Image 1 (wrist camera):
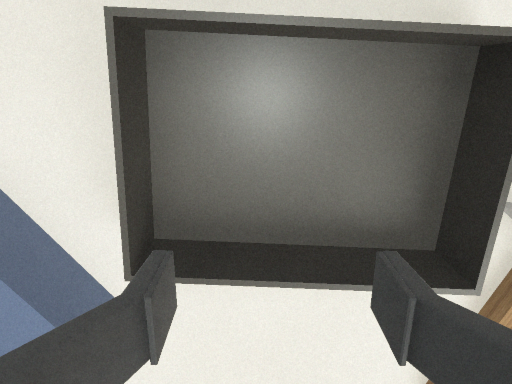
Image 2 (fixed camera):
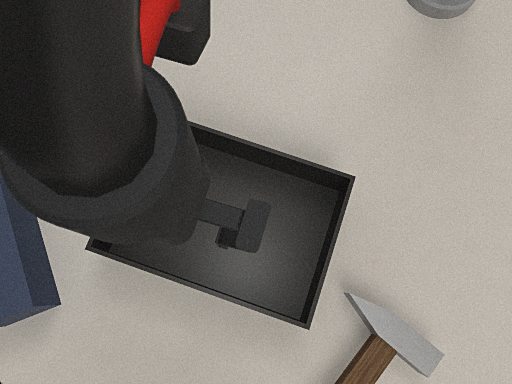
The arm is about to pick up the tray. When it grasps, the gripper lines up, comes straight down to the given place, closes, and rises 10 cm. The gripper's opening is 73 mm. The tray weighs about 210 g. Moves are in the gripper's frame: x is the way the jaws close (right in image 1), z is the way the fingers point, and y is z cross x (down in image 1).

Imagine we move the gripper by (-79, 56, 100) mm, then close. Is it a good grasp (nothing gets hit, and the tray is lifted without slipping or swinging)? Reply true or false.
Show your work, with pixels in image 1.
Open fingertips: (97, 272) and (203, 272)
Their height above the table: 21 mm
Way in: a finger hits the tray at (198, 283).
Answer: false
